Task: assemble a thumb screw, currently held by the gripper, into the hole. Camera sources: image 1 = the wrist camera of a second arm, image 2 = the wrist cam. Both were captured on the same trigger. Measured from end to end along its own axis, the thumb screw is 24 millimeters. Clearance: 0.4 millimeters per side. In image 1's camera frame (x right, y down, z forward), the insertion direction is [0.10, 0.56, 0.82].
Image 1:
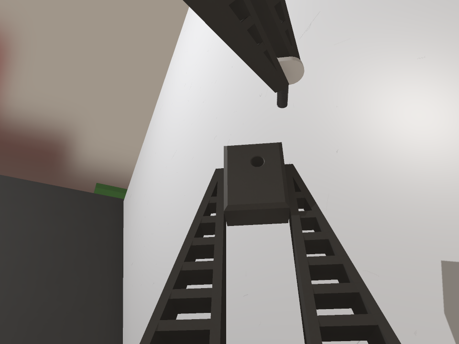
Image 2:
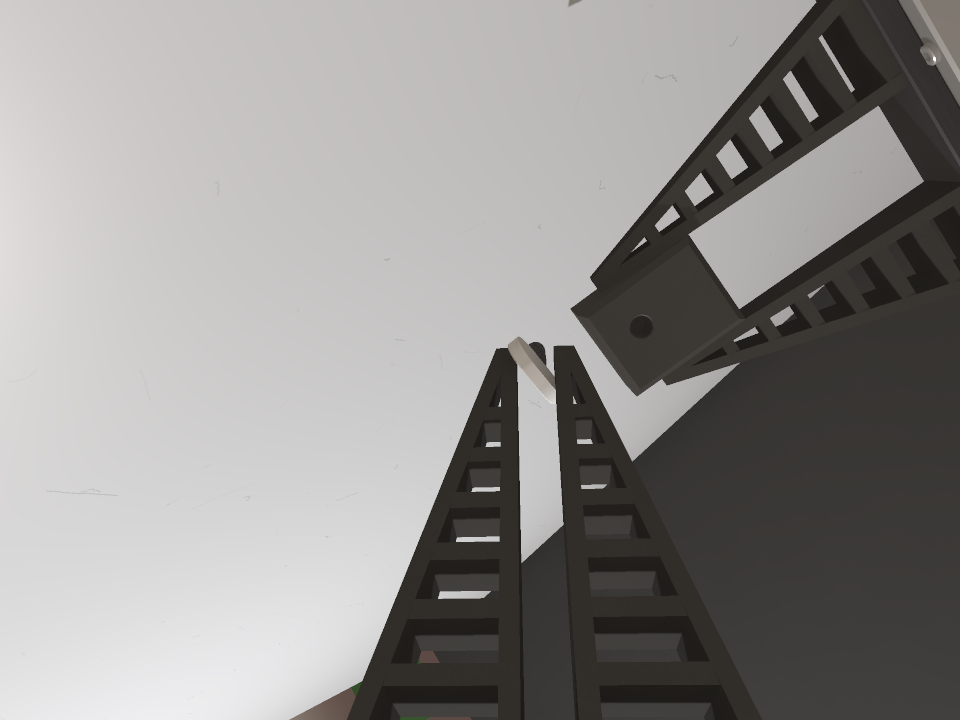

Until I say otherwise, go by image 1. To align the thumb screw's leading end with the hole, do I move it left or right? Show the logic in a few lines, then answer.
Tip at (282, 105), hole at (257, 161)
Gap along the axis ≈ 8.2 mm
Pushed straight in, it lands at (281, 117)
Its miss has a component of 23.9 px right
Scale that way ≈ 2.19 px/mm
Offset = 23.9 / 2.19 = 10.9 mm
Answer: Left
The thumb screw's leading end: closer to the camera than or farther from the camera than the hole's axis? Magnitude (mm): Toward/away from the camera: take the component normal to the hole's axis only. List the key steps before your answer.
Image 1: tip at (282, 105), hole at (257, 161)
Image 2: tip at (535, 351), hole at (641, 326)
Let g be the gap along the axis, d the offset away from image 1's camera, and s the offset to the right in image 1
s ≈ 10.9 mm
In image 1 it looks 25.3 mm out along the axis: 0.59 g + 0.81 d - 0.05 s = 25.3
In image 2 it looks 18.8 mm across the axis (down is positive): 0.9 d - 0.43 s = 18.8
Solving: g = 8.0 mm, d = 26.1 mm
Answer: Farther, 26.1 mm
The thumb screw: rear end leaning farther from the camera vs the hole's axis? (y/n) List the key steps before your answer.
If it were straight, the thumb screw would be seen about 46° from end-on
It's seen about 51° from end-on
Its rear end leans 51 - 46 = 5° farther from the camera, so its tip points closer to the camera
Answer: Yes
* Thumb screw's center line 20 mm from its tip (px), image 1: (283, 66)
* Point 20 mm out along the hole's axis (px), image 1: (256, 131)
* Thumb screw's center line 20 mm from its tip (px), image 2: (536, 373)
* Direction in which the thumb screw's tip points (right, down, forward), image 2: [0.07, -0.25, 0.97]
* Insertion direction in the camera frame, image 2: [-0.02, -0.20, 0.98]
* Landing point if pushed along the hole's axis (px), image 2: (532, 345)
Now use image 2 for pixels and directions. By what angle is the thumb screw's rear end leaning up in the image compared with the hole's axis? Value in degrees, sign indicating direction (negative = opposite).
-3
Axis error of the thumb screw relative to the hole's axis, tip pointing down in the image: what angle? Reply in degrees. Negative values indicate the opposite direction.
-3
